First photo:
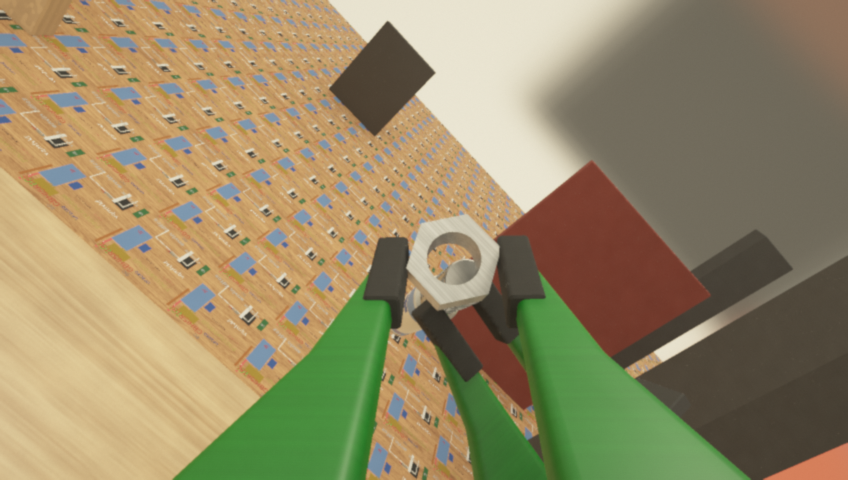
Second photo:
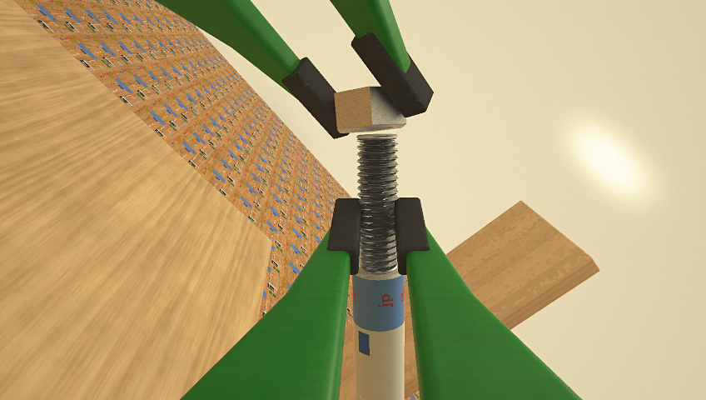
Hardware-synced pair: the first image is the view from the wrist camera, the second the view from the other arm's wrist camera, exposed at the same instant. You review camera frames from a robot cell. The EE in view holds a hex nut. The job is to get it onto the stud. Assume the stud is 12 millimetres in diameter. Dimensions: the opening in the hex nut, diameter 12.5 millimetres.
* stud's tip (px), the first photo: (467, 281)
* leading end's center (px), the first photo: (450, 267)
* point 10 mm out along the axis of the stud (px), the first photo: (478, 274)
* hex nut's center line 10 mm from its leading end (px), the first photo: (454, 258)
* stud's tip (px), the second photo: (377, 134)
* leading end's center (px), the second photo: (371, 129)
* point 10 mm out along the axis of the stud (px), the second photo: (376, 97)
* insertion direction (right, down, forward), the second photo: [0.02, 0.98, 0.21]
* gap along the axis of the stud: 1.4 mm
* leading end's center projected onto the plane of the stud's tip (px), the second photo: (371, 134)
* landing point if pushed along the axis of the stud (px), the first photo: (448, 268)
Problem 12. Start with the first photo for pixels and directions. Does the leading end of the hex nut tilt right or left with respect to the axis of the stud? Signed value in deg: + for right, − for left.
7
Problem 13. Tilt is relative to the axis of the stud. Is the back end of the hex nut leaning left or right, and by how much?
Left, 7°
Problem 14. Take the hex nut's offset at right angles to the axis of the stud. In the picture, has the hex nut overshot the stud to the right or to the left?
It has overshot to the left.
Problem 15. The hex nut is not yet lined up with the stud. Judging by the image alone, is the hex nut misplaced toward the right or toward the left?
Toward the left
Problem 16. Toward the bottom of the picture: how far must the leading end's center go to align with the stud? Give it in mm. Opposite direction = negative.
3.0
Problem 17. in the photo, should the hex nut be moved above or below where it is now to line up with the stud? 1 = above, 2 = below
2
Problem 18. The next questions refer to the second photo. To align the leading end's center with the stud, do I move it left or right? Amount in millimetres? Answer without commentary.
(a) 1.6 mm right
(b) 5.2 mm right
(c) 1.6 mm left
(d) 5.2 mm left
a
